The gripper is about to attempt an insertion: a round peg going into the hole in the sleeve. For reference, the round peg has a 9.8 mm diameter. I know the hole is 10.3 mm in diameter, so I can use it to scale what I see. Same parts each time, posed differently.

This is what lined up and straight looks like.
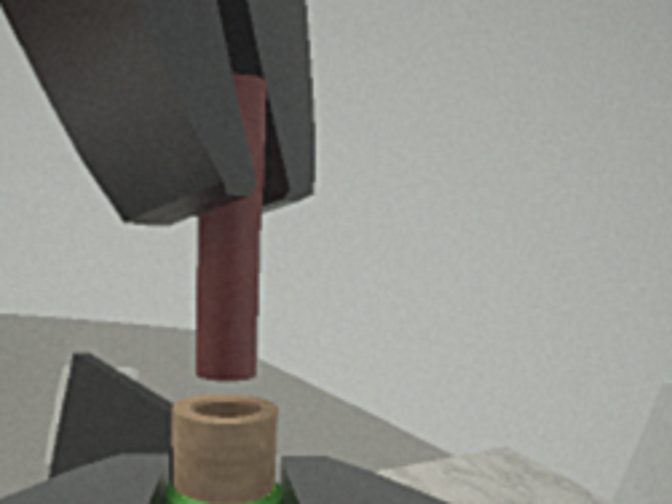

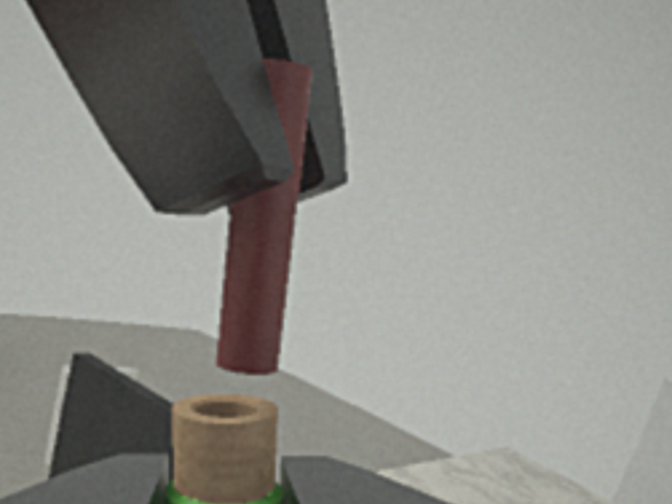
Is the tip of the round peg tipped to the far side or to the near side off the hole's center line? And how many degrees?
Far side, 2.9 degrees

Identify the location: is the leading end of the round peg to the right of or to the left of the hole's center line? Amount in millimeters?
Right, 3 mm

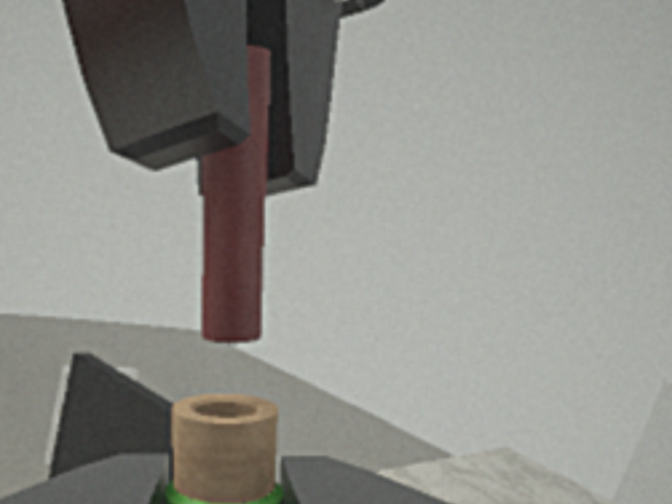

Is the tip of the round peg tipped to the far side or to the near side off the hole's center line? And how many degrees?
Far side, 3.9 degrees

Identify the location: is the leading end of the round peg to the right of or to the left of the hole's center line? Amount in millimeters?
Right, 1 mm

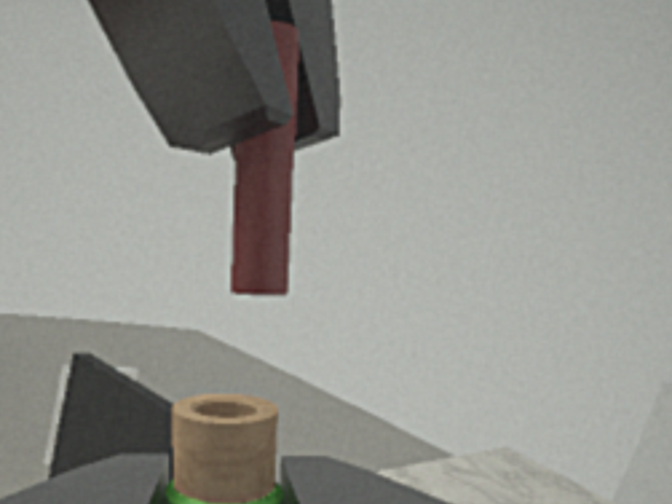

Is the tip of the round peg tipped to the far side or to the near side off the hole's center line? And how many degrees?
Near side, 1.0 degrees

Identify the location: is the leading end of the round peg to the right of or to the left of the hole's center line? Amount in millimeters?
Right, 5 mm
